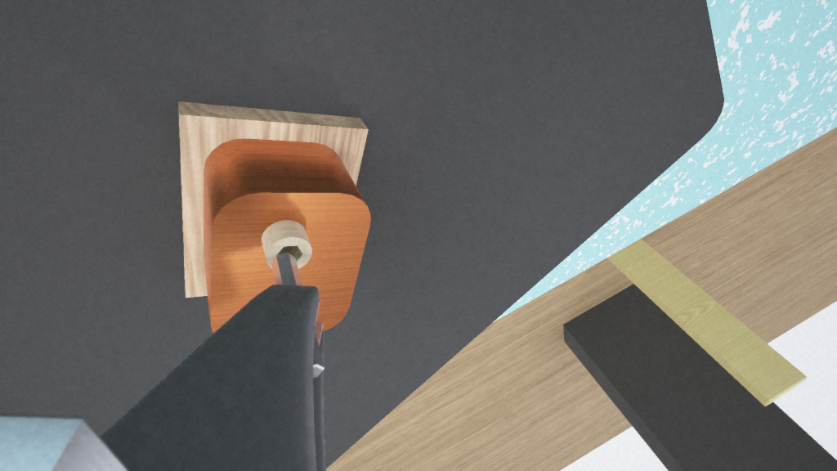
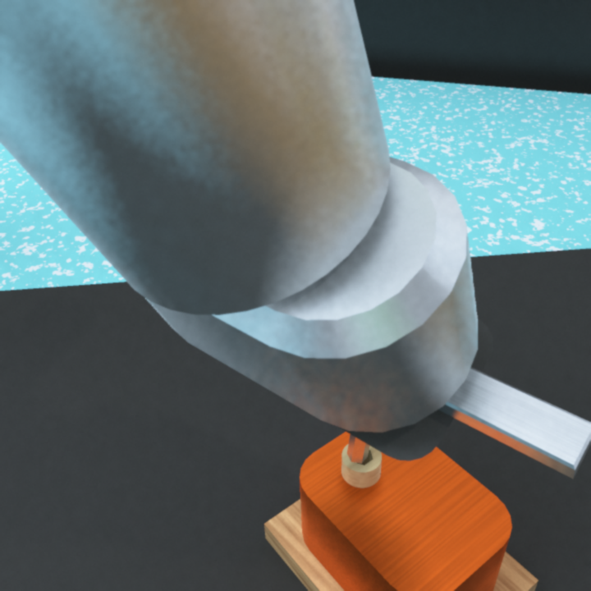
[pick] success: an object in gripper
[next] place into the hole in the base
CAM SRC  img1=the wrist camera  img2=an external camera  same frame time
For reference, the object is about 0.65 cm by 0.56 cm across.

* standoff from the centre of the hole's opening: 0.2 cm
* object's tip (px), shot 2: (357, 455)
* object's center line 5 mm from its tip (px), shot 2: (358, 446)
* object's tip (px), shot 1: (283, 259)
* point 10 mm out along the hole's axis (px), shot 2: (362, 434)
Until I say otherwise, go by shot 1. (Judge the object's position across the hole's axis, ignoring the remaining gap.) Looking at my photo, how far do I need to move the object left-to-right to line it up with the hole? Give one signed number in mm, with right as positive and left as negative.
+2 mm
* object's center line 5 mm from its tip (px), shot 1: (286, 273)
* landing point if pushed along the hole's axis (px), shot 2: (356, 459)
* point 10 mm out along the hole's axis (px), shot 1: (297, 279)
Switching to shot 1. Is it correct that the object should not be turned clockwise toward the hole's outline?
No
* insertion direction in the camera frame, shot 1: [-0.40, -0.61, 0.68]
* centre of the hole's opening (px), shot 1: (289, 255)
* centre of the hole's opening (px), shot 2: (361, 455)
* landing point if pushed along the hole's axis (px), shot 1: (282, 255)
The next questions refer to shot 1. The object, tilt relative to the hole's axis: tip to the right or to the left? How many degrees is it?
right, 2°
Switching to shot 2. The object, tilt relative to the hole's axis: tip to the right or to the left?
left
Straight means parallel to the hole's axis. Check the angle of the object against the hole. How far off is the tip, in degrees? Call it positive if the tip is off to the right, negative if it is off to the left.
-5°
